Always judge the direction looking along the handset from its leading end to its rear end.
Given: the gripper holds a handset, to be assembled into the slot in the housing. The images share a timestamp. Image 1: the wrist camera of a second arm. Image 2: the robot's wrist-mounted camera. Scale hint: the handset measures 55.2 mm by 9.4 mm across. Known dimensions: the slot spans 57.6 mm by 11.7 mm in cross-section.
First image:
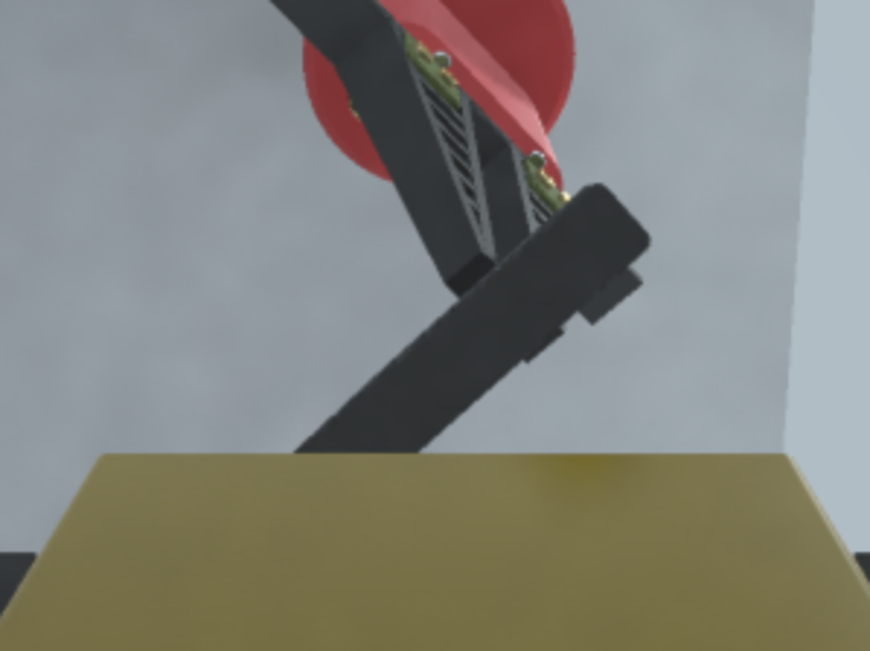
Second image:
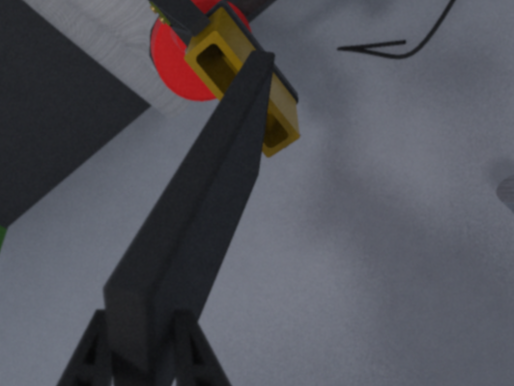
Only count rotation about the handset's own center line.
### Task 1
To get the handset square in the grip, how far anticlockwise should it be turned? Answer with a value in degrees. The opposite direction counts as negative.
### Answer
+2
